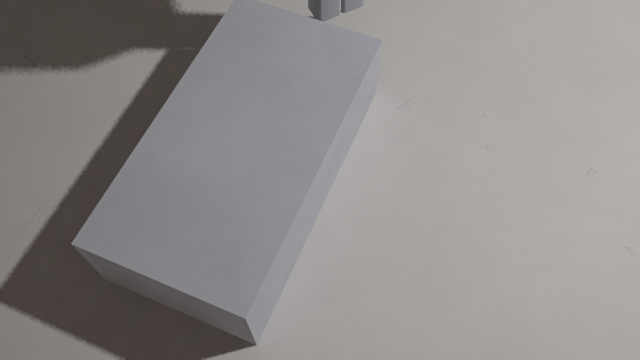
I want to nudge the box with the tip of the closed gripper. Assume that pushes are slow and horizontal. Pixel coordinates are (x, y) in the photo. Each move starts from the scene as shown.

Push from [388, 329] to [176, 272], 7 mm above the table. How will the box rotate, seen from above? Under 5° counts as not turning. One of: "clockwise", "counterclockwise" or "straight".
clockwise

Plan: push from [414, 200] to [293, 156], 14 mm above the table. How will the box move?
It slides, and turns counterclockwise by about 5° (seen from above).

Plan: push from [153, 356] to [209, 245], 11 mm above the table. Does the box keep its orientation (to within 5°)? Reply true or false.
true

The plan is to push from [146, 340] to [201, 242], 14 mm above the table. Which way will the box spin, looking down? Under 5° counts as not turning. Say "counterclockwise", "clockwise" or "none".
none
